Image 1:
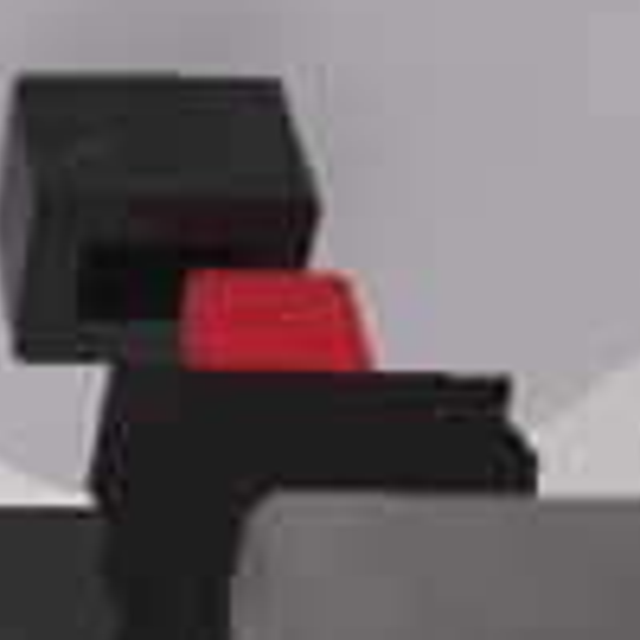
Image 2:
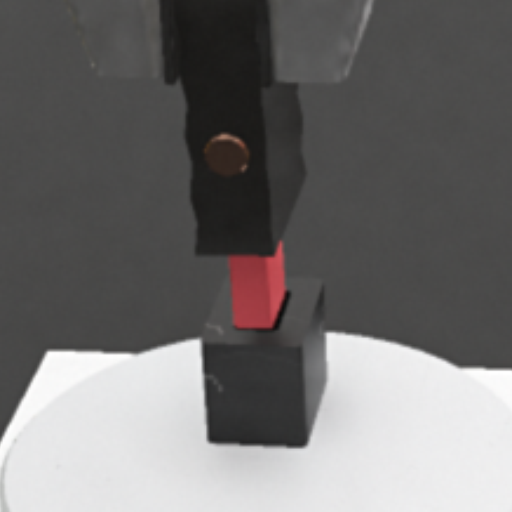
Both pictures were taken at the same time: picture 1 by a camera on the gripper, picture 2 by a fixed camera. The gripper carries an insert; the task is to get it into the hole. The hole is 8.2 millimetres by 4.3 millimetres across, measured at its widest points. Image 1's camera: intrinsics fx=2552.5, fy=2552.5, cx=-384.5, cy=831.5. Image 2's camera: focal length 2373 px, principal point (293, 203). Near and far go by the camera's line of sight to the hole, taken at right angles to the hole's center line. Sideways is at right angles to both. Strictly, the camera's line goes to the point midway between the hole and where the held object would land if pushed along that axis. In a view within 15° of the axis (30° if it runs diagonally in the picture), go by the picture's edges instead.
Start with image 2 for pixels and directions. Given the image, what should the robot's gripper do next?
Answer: Shift the insert 4 mm further from the camera. Then guide it straight in.
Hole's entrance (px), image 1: (163, 283)
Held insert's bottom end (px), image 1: (263, 301)
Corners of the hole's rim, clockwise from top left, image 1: (84, 243), (257, 245), (240, 321), (71, 319)
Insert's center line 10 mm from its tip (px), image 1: (295, 437)
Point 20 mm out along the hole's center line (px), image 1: (228, 557)
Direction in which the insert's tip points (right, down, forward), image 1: [0.03, -0.74, 0.67]
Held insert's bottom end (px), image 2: (260, 310)
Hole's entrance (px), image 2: (263, 309)
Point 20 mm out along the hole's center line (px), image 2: (251, 112)
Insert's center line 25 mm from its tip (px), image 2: (240, 53)
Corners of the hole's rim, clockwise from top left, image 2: (248, 288), (292, 290), (278, 331), (232, 329)
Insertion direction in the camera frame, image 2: [0.04, 0.90, 0.43]
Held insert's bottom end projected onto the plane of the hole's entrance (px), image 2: (261, 332)
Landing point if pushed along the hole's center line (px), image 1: (255, 273)
